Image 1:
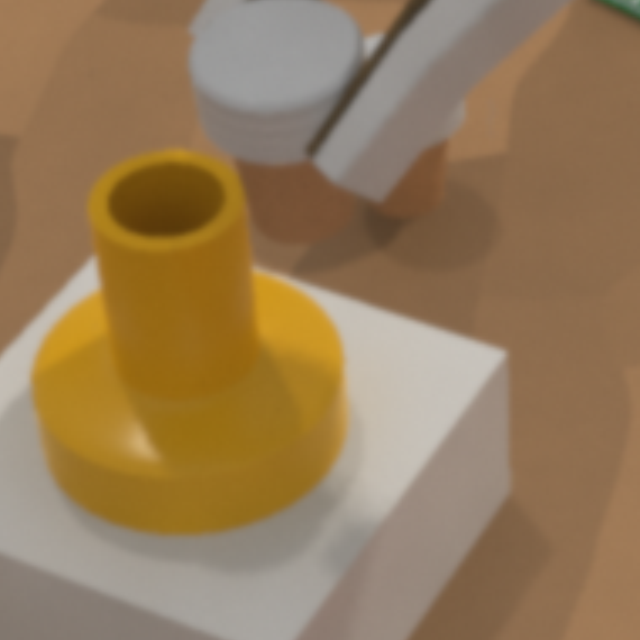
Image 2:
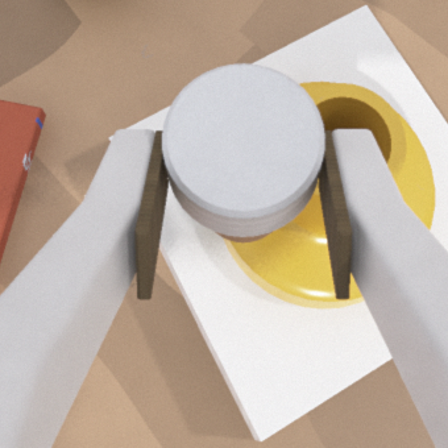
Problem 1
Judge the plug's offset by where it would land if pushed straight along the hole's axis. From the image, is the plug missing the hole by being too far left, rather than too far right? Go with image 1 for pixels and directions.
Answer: No
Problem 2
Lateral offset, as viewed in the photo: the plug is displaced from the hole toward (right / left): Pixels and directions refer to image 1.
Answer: Right
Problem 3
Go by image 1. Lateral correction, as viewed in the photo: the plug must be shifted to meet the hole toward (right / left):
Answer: Left
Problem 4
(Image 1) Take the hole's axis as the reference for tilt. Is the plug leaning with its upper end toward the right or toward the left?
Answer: Its upper end is leaning toward the left.
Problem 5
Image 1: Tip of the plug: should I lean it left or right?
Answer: Left.
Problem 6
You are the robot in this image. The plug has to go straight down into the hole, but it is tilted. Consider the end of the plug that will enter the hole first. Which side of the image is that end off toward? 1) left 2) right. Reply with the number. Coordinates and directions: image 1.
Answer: 2
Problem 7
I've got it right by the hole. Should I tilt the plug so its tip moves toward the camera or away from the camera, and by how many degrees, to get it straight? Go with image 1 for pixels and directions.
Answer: Tip toward the camera, 3°
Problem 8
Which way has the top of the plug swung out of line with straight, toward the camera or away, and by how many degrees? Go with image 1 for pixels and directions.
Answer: Toward the camera, 3°
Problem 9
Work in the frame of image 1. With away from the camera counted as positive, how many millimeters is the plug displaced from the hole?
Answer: -14.4 mm
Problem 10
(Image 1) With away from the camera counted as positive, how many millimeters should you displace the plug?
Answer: 14.4 mm
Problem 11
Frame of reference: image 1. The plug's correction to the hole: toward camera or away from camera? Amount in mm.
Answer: Away from camera, 14.4 mm.
